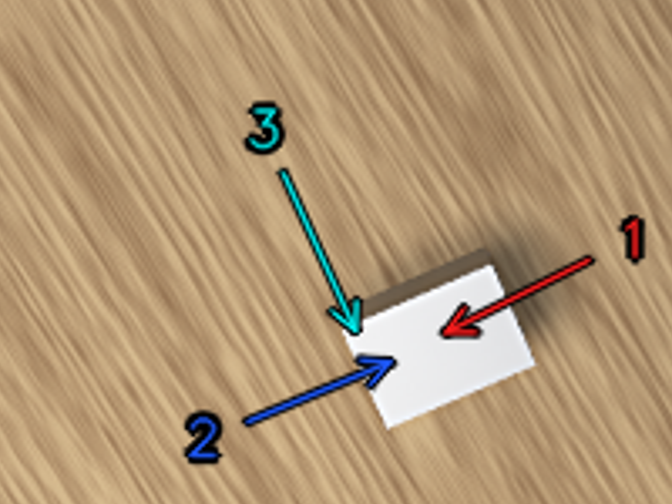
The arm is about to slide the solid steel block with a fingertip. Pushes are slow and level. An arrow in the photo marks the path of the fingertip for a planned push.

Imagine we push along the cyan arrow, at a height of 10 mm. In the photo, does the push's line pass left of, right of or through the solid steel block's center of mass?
Left of it

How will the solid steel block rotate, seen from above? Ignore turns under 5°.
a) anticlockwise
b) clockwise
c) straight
a
